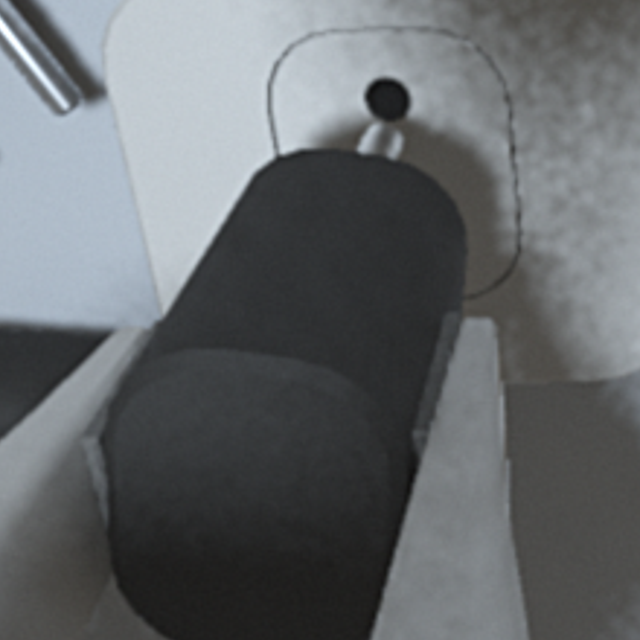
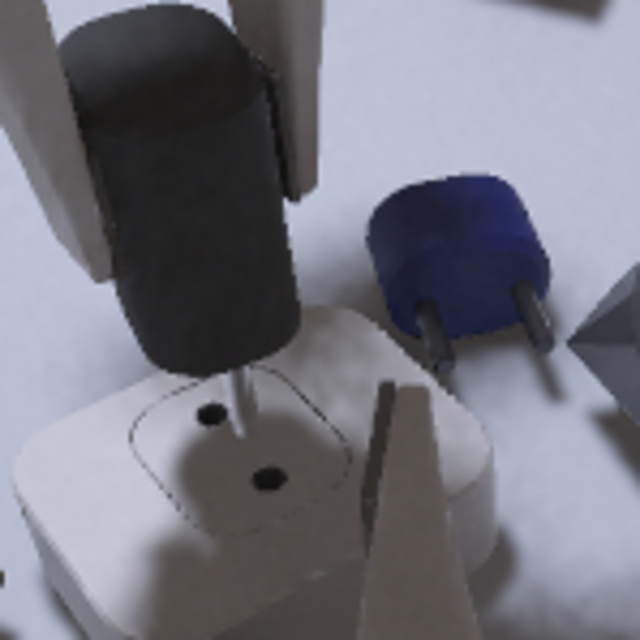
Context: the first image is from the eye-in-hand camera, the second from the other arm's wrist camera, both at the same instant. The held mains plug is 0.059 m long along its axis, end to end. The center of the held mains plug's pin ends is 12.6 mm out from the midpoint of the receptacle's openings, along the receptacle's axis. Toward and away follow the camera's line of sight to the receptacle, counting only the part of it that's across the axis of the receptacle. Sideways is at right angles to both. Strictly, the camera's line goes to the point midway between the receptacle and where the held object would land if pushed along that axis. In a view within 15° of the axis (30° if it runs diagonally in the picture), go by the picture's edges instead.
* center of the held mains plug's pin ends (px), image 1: (380, 216)
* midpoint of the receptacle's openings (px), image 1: (397, 172)
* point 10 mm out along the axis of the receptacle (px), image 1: (383, 206)
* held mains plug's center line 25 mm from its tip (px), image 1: (337, 320)
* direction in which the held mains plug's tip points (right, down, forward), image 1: [0.00, -0.51, 0.86]
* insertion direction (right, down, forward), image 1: [-0.01, -0.51, 0.86]
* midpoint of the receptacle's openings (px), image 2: (239, 446)
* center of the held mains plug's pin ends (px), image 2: (227, 390)
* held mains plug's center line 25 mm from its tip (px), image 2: (200, 268)
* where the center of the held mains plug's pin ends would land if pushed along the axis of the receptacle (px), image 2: (239, 446)
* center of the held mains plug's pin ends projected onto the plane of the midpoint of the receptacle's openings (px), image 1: (397, 172)
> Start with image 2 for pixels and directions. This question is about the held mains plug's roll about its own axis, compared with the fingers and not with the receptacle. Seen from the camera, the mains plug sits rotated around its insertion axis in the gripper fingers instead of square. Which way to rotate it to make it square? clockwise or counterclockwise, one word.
counterclockwise
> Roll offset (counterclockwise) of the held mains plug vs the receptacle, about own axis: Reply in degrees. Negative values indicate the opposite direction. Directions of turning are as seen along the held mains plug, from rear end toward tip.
-10
